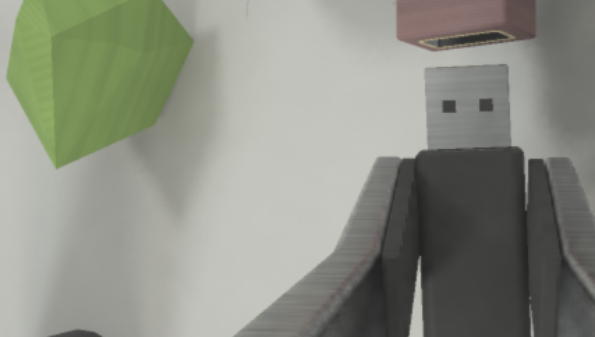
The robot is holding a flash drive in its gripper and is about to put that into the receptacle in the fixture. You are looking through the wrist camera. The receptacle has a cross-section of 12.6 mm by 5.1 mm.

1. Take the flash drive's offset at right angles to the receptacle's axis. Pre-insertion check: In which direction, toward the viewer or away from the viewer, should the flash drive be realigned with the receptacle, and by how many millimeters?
Away from the viewer, 2 mm
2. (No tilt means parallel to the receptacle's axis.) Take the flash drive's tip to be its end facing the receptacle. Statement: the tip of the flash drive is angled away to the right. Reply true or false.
false
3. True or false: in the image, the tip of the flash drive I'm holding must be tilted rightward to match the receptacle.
True
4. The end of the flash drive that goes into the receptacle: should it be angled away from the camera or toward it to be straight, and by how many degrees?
Away from the camera, 7°
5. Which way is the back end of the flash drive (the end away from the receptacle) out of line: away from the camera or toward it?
Away from the camera
